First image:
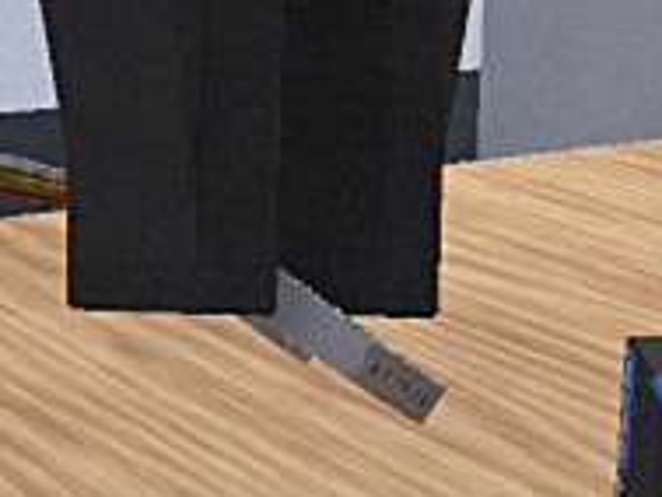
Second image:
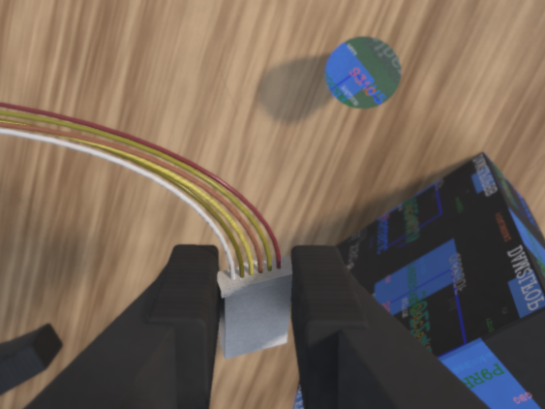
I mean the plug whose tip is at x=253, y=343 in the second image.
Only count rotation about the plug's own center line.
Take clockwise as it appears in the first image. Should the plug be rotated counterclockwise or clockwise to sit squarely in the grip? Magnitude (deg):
19° counterclockwise
